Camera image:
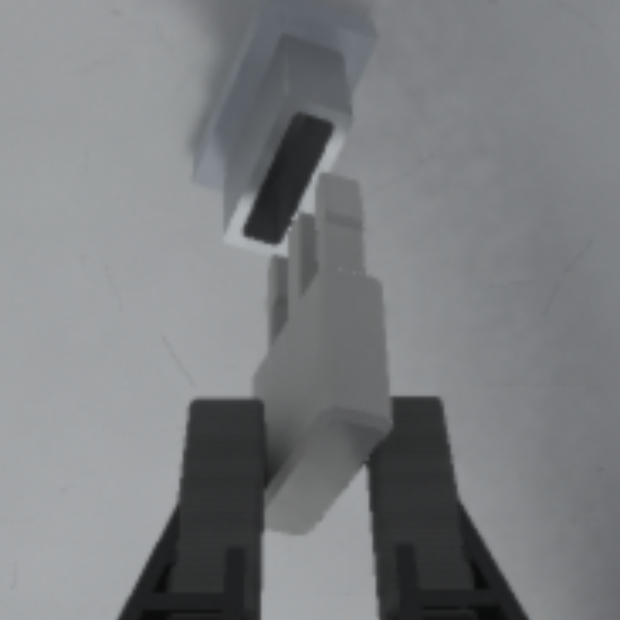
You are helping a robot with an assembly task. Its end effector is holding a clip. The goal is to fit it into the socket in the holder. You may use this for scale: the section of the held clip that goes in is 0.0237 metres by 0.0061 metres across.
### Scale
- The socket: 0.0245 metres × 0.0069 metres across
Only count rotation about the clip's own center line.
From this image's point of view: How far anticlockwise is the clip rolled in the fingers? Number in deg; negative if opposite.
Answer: -22
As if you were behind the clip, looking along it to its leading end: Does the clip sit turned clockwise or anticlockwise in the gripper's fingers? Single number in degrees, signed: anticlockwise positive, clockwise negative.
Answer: -22
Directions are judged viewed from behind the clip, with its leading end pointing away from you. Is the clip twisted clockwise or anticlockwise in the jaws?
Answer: Clockwise
